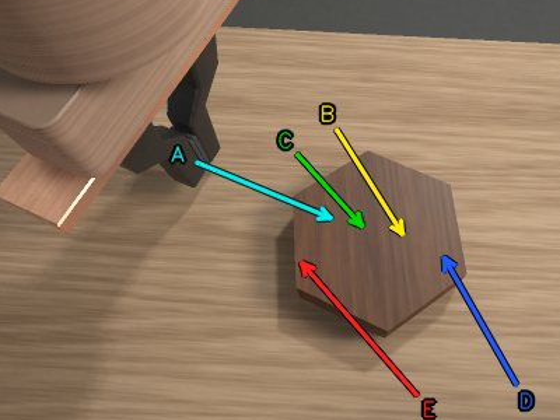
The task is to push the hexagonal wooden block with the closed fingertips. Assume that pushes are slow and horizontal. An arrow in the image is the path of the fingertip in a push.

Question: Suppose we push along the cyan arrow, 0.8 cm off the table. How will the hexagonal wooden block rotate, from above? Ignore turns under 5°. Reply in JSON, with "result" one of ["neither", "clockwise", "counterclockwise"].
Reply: {"result": "neither"}
